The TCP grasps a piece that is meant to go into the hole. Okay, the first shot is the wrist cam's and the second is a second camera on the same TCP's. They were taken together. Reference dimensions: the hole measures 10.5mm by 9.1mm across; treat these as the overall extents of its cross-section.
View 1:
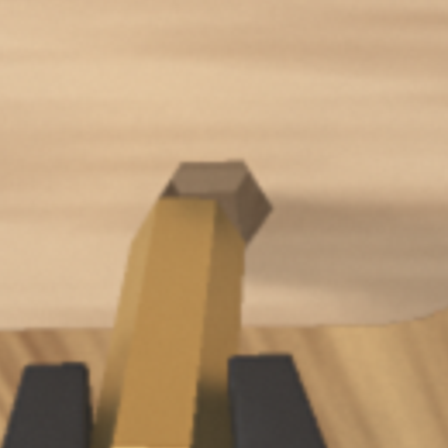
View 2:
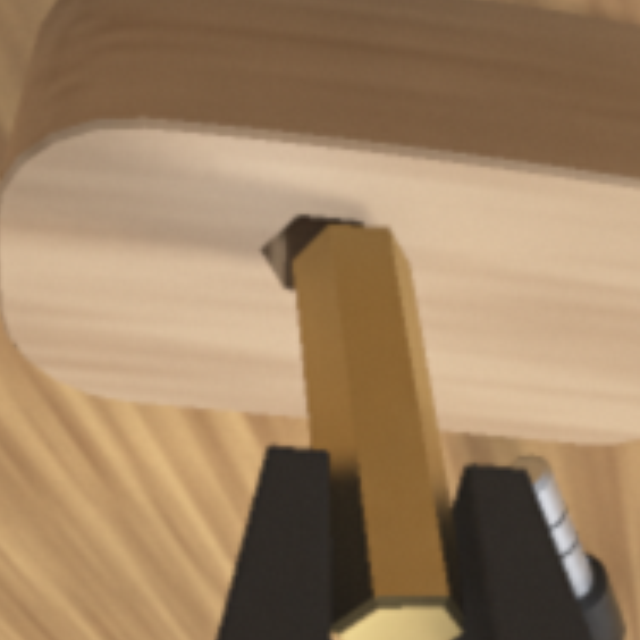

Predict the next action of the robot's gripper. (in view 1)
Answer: Swing the piece's back end 5 deg to the right, pivoting on its tip. Move the piece 2.2 mm to the right and 1.9 mm toward the viewer. Then guide it straight in.
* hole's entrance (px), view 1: (212, 208)
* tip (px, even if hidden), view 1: (188, 239)
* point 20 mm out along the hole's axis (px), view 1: (223, 340)
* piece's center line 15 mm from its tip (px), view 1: (175, 337)
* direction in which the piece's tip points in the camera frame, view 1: [0.12, -0.58, 0.81]
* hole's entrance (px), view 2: (322, 256)
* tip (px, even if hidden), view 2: (350, 257)
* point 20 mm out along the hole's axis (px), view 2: (321, 449)
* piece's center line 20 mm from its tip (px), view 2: (378, 456)
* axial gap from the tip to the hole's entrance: 1.7 mm
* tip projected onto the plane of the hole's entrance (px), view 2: (350, 242)
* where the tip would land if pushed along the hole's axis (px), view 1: (188, 229)
